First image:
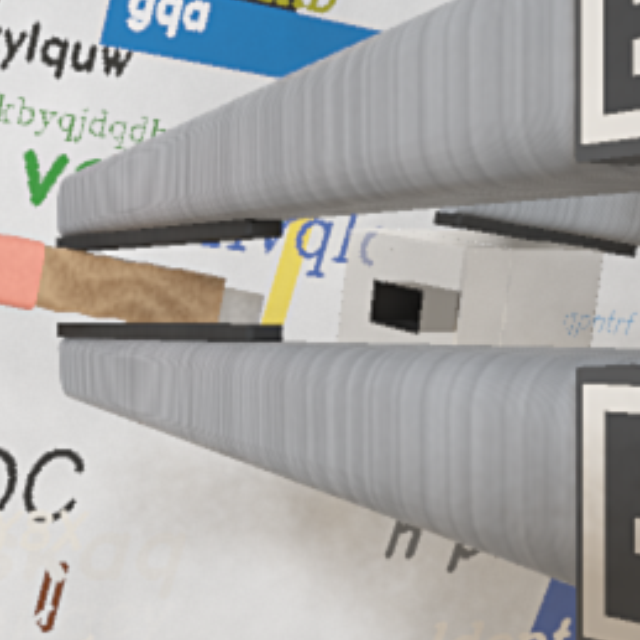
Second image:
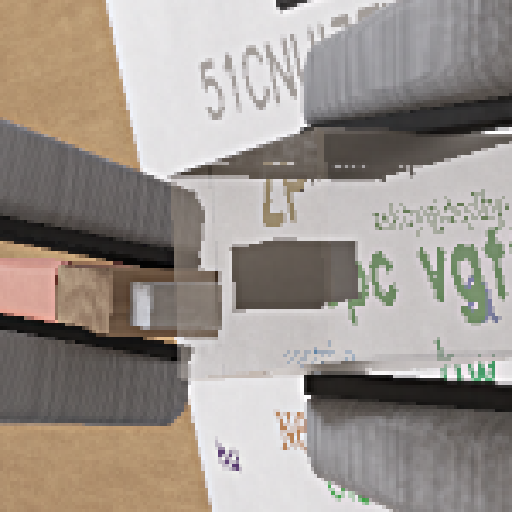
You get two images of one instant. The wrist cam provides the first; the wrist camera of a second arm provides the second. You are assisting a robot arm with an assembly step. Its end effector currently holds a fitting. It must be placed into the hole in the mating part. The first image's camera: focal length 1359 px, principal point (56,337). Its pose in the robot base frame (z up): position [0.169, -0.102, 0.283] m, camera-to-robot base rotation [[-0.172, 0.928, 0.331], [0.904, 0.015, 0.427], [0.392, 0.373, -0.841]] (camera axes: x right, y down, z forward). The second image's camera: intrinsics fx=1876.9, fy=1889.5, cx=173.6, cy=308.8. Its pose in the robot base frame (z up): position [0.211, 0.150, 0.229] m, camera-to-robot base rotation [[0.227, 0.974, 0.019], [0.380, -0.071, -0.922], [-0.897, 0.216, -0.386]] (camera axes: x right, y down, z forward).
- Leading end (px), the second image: (186,306)
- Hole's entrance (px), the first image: (395,306)
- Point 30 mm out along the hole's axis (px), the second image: (124,309)
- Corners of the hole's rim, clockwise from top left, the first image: (375,281), (422,291), (417,332), (370,320)
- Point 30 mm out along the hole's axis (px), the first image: (194,308)

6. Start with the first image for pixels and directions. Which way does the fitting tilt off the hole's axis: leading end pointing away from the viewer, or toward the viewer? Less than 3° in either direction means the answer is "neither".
Toward

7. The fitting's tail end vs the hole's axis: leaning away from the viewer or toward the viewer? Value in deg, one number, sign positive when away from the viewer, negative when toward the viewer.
7
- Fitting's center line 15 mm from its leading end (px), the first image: (129,290)
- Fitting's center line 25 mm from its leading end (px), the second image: (110,297)

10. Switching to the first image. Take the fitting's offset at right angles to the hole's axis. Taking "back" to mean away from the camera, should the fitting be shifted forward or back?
forward

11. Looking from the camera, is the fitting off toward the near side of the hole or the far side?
Far side
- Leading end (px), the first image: (245,309)
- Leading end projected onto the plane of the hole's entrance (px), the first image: (382,308)
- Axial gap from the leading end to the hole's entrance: 21.1 mm
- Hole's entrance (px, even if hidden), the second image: (277,277)
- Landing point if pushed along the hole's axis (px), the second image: (300,284)

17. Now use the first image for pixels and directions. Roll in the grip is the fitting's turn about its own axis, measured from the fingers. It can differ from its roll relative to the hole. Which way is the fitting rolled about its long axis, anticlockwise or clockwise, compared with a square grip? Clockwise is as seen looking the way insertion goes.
Clockwise
